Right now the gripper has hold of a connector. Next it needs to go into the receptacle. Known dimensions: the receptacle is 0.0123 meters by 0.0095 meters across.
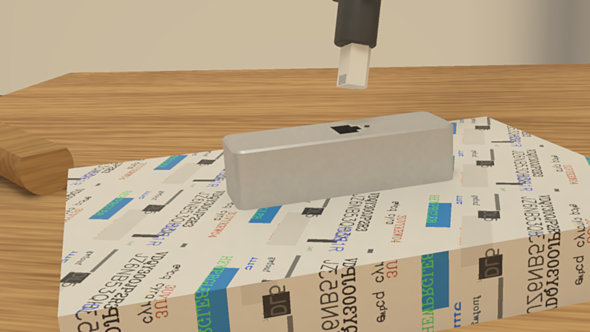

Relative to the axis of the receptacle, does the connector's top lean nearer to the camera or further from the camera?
Further
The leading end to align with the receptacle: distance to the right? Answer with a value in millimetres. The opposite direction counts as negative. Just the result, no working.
-2.8
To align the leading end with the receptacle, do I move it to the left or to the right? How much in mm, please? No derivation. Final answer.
2.8 mm left
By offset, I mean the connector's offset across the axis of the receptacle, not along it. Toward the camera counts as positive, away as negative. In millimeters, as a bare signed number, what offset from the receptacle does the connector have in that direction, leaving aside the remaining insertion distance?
-7.0
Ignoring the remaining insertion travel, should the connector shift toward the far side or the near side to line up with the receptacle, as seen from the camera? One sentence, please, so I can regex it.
It should shift toward the near side.
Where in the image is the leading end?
(350, 87)
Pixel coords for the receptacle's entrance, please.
(344, 129)
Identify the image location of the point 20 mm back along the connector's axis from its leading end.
(356, 32)
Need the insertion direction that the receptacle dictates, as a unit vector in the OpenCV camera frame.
[0.06, 0.96, 0.28]
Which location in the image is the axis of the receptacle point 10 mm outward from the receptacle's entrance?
(343, 102)
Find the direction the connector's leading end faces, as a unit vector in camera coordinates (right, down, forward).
[-0.11, 0.99, -0.01]
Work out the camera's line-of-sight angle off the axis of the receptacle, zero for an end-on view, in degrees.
76
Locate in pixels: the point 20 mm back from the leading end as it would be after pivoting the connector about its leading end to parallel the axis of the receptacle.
(348, 31)
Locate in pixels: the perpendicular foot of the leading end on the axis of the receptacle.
(342, 91)
